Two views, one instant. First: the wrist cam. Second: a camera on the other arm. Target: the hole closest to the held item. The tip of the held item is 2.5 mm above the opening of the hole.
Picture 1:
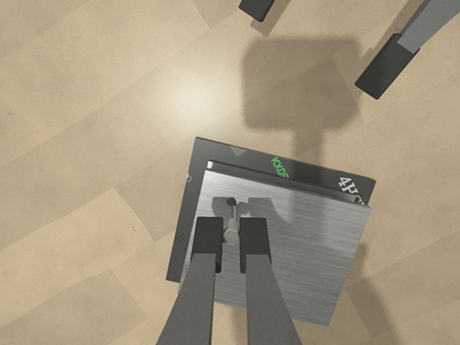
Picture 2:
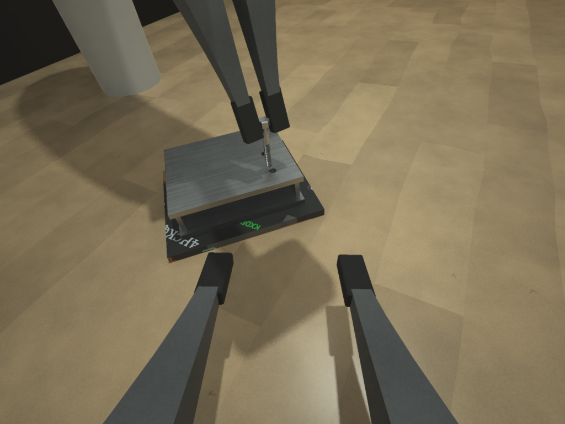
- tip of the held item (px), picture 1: [233, 209]
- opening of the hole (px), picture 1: [231, 201]
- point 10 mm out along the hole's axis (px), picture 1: [231, 208]
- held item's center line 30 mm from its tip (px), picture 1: [231, 233]
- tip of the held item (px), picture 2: [268, 165]
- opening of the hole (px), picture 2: [272, 170]
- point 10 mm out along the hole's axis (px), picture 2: [271, 158]
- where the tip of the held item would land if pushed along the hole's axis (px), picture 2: [269, 168]
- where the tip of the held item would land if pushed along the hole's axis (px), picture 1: [233, 207]
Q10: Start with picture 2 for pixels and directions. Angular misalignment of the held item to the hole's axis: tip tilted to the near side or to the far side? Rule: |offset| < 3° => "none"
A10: none
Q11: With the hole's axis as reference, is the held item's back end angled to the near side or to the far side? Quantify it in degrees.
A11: near side, 1.2°
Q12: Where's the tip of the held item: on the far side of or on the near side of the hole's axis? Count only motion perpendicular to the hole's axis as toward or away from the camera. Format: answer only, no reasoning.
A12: far side
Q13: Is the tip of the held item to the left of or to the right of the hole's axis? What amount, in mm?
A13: left, 2 mm
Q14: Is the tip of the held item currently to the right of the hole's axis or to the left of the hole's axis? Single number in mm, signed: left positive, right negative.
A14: 2
